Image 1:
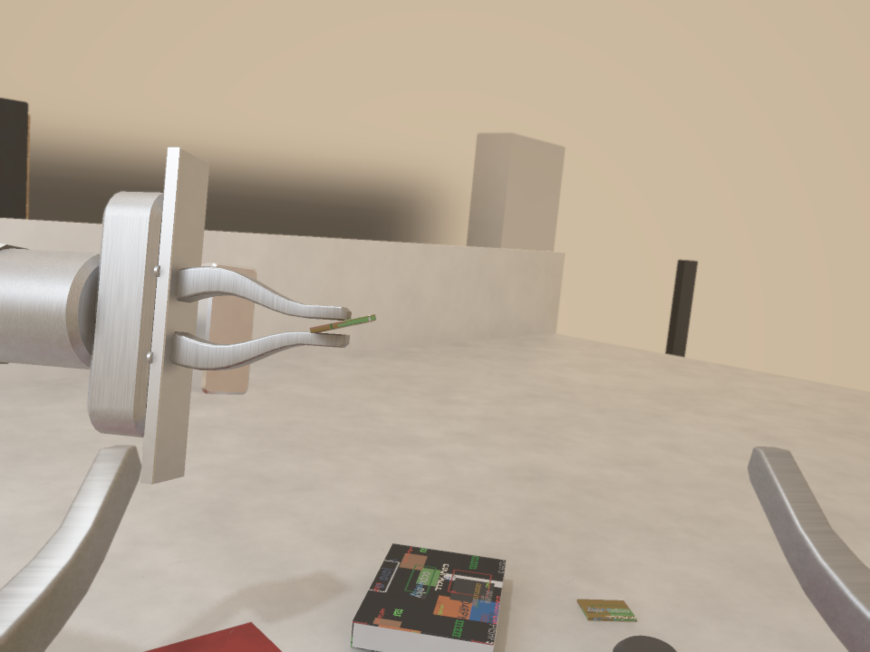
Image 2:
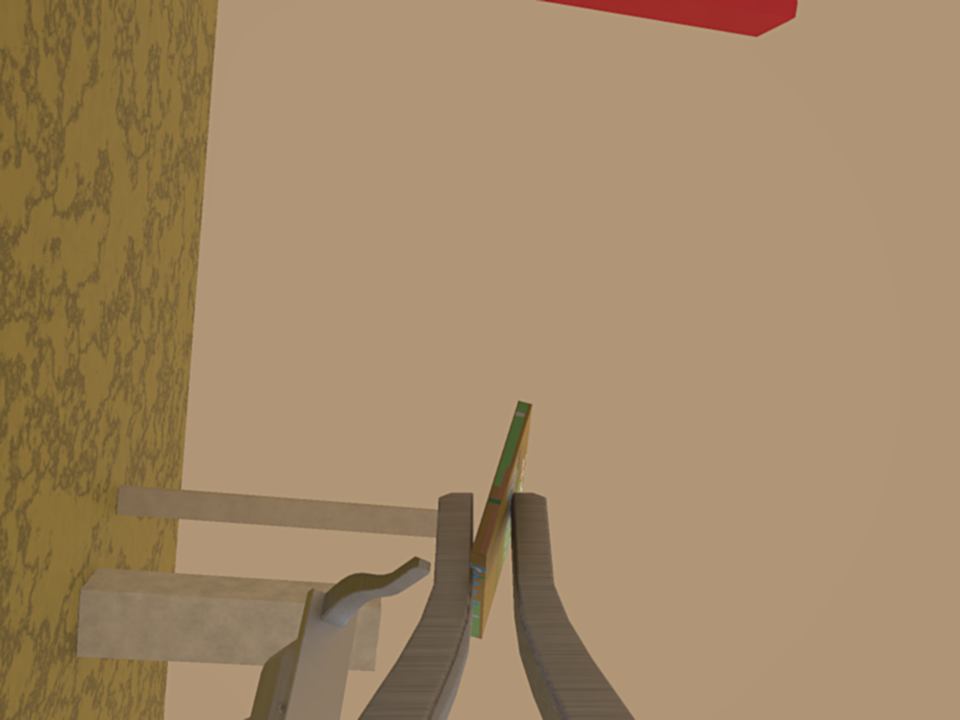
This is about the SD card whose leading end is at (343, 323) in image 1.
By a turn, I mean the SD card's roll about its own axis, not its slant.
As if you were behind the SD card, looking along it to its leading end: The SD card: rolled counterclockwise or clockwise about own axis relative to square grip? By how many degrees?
16° clockwise
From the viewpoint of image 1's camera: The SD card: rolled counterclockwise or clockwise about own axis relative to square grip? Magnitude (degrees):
16° counterclockwise
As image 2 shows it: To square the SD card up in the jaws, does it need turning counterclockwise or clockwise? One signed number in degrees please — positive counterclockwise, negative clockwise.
16
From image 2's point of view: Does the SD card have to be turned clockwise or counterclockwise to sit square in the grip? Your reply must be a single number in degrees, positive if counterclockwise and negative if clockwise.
16
